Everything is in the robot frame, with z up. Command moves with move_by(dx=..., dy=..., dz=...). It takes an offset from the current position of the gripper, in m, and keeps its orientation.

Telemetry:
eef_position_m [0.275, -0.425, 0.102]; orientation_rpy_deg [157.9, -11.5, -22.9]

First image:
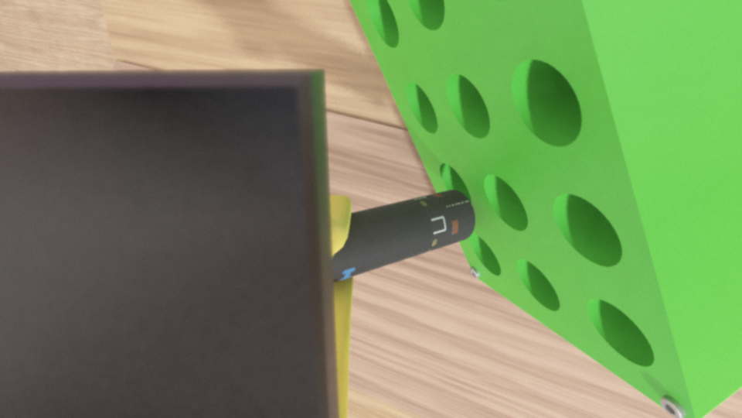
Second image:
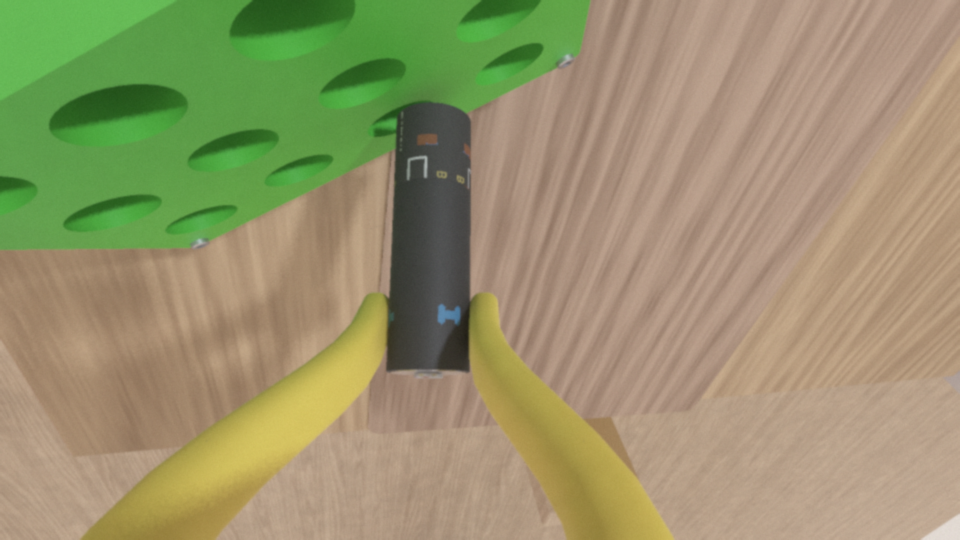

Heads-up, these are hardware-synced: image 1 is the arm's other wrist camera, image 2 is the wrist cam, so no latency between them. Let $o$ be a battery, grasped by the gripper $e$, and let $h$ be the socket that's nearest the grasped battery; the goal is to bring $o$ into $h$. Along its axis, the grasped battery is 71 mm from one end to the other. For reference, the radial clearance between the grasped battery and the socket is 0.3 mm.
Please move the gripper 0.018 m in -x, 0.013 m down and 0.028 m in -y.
move_by(dx=-0.018, dy=-0.028, dz=-0.013)
